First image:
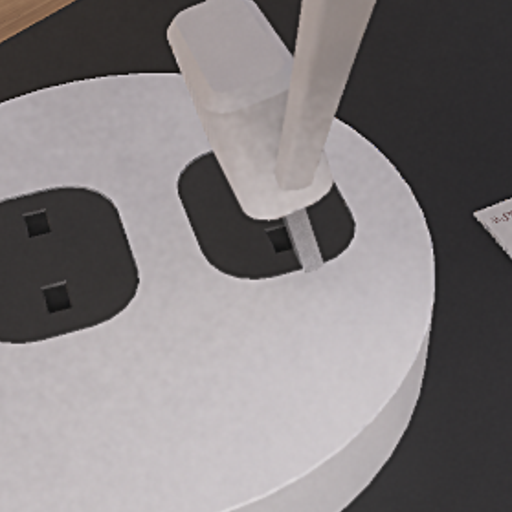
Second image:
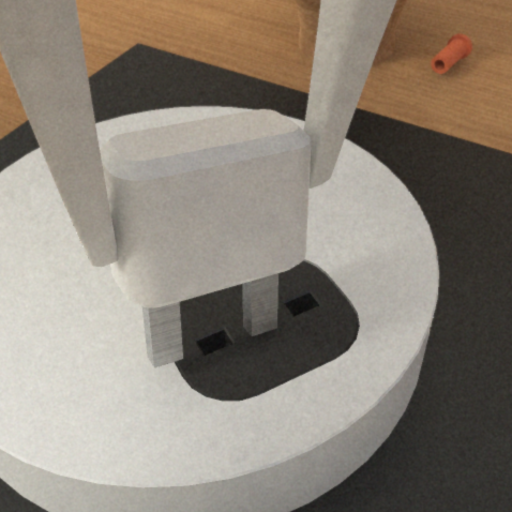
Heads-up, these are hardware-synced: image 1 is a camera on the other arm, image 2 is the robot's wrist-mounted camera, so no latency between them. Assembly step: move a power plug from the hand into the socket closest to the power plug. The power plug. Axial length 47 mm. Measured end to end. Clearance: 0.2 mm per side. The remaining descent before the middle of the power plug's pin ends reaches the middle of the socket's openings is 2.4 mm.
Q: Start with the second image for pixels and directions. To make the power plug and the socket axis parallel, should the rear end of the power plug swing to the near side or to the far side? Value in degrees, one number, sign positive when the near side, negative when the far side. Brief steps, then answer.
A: If it were straight, the power plug would be seen about 38° from end-on
It's seen about 51° from end-on
Its rear end leans 51 - 38 = 13° to the far side, so its tip points to the near side
So: 13
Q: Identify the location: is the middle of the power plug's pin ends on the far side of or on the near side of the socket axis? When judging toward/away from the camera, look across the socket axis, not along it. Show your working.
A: The second image: tip at (214, 343), socket at (259, 321)
The first image: tip at (293, 230), socket at (264, 203)
Let g be the gap along the axis, d the offset away from the second image's camera, and s the offset to the right in the second image
s ≈ -10.1 mm
In the second image it looks -4.3 mm out along the axis: 0.63 g + 0.78 d + 0.04 s = -4.3
In the first image it looks 5.6 mm across the axis (right is positive): -0.99 d + 0.12 s = 5.6
Solving: g = 2.3 mm, d = -6.9 mm
So: Near side
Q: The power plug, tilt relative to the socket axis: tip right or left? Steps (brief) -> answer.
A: Tip at (214, 343)
30 mm back along its center line: (209, 218)
If it were straight, that would be at (201, 242)
The difference has a component of 8.5 px right
At about 5.43 px/mm, that's 8.5 / 5.43 = 1.6 mm
Its rear end leans asin(1.6 / 30) = 3° that way, so its tip points left
So: Left
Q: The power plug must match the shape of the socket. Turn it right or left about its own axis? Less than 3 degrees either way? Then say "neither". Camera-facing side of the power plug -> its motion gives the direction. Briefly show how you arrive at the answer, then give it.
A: Across its tip, its midline runs from (150, 364) to (272, 325)
Matched to the socket, that would run from (150, 364) to (272, 325)
So it's rolled about 0°
So: neither
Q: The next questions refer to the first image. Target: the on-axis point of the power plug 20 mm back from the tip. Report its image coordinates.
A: (267, 157)
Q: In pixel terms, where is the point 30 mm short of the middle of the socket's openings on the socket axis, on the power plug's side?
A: (259, 94)
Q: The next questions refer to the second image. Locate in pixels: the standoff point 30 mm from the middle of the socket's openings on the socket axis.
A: (254, 222)
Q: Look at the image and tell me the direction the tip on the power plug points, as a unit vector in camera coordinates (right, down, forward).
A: [0.00, 0.85, 0.52]
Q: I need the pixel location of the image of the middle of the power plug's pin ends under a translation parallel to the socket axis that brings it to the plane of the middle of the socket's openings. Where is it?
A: (215, 350)
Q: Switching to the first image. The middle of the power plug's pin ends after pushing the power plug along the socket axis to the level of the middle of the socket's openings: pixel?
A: (293, 238)
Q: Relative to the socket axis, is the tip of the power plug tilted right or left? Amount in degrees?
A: Right, 13 degrees
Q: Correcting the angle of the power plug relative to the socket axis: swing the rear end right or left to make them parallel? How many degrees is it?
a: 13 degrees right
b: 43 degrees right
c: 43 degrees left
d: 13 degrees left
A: a
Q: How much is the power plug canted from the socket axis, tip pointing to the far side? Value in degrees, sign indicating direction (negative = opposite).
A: -4
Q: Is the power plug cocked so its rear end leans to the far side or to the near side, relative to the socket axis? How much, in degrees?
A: Far side, 4 degrees
